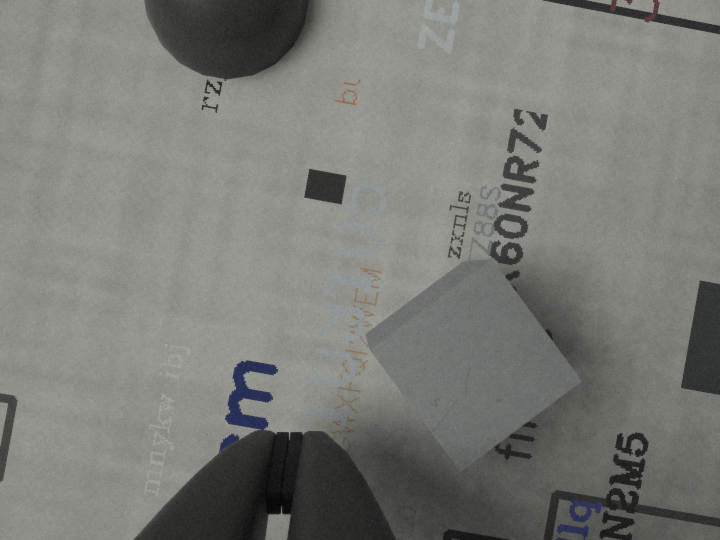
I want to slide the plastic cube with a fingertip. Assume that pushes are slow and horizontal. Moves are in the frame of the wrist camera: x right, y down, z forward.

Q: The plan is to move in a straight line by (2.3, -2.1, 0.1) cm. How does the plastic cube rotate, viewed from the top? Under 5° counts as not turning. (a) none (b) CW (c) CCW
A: b
